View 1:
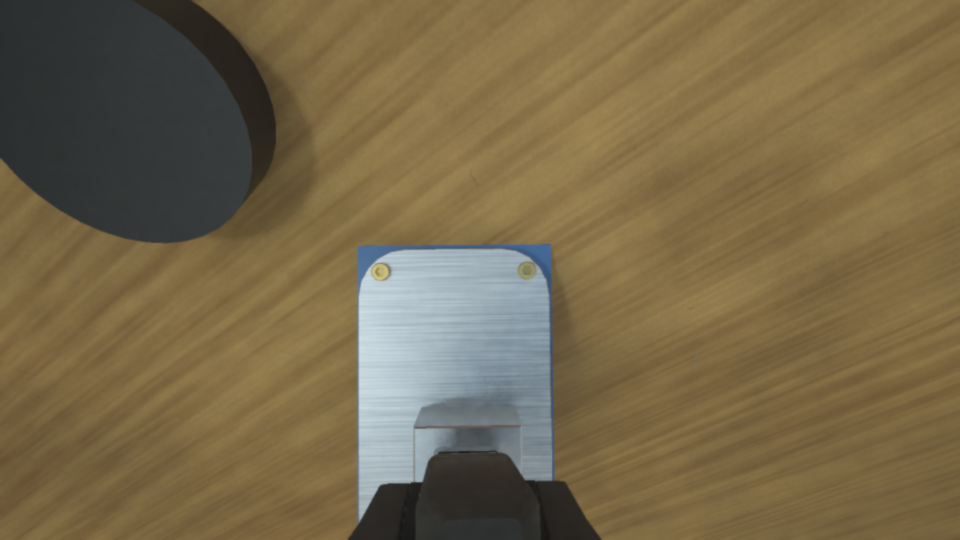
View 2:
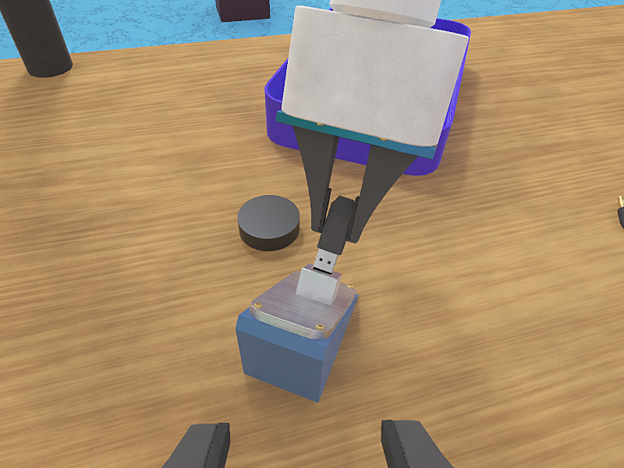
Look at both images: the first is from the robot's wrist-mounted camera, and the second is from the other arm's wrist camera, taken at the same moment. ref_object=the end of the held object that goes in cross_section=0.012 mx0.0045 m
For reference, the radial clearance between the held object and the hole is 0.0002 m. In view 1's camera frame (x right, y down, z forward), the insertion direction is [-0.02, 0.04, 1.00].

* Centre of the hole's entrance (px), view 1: [468, 463]
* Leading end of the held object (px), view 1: [467, 464]
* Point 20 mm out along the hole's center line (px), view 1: [467, 506]
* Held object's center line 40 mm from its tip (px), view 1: [478, 525]
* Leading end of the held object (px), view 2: [322, 269]
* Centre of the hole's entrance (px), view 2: [322, 270]
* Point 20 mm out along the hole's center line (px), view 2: [330, 239]
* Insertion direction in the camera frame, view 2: [-0.24, 0.95, 0.20]
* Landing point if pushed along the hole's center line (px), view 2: [322, 270]
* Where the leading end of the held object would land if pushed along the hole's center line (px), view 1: [467, 463]
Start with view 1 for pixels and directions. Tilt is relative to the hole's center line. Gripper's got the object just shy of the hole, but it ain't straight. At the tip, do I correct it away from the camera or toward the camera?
Toward
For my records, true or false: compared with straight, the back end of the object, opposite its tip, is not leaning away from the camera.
True
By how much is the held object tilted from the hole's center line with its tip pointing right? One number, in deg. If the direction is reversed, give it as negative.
-2.0
